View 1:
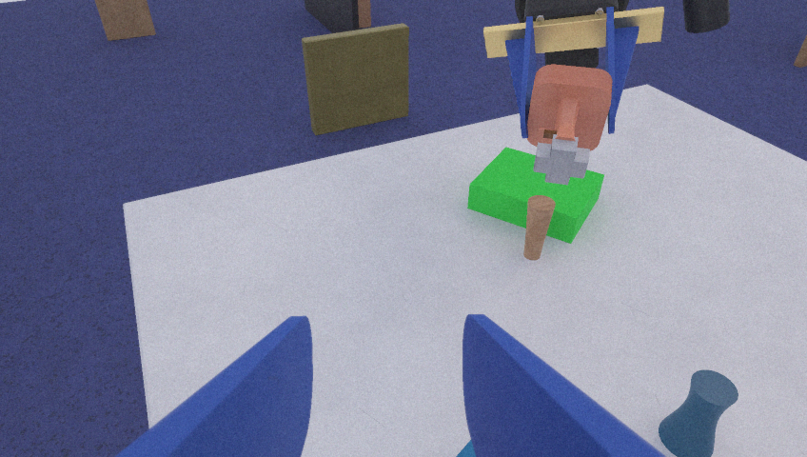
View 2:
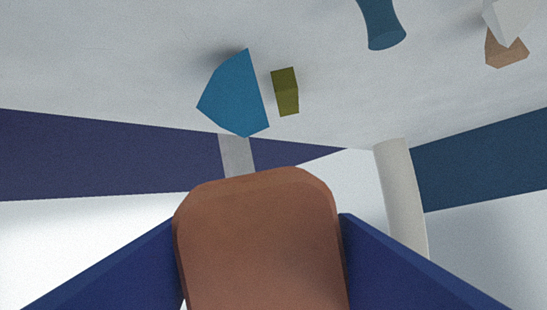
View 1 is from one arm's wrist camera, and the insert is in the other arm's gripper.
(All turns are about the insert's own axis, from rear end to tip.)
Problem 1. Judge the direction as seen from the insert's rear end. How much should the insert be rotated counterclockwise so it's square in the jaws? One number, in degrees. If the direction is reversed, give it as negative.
-11

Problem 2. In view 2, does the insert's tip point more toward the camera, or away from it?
Away

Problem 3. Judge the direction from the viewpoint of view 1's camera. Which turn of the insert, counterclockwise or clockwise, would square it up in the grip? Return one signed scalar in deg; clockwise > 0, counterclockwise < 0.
-11

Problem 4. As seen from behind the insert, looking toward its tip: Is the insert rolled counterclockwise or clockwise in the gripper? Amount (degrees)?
Counterclockwise, 11°
